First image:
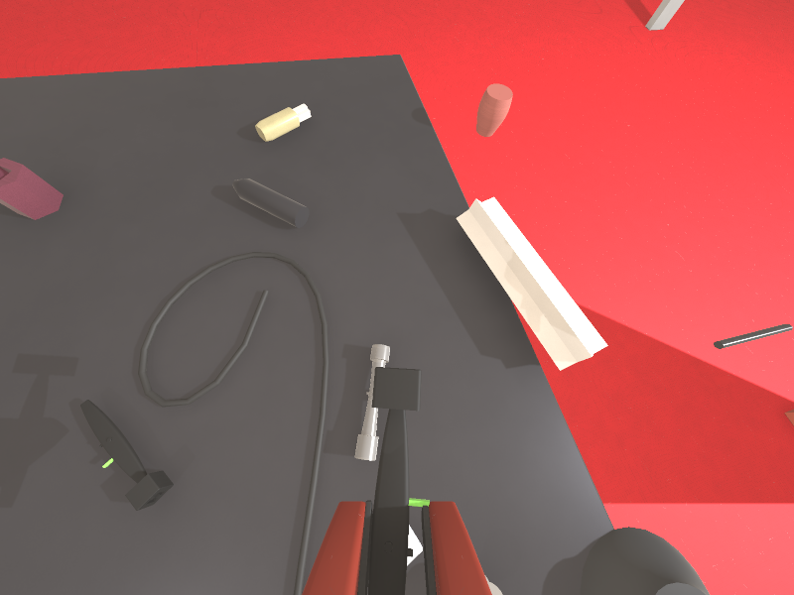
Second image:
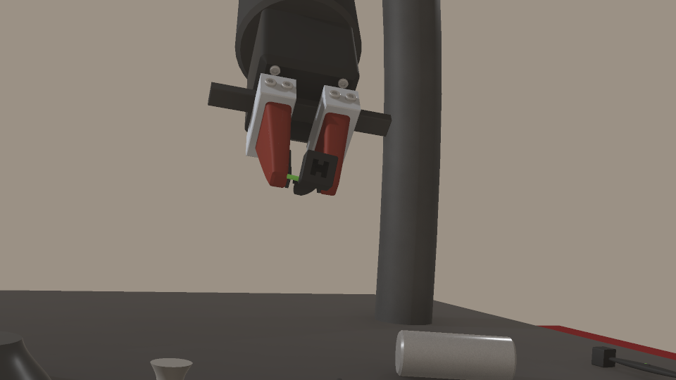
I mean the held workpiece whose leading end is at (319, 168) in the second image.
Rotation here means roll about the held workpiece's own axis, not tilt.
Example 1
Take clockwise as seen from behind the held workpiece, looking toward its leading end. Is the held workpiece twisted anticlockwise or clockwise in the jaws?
Anticlockwise

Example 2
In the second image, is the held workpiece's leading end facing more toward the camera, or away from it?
Toward

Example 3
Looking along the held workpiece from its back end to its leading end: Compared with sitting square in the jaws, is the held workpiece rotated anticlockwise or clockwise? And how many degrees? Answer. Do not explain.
4.8° anticlockwise
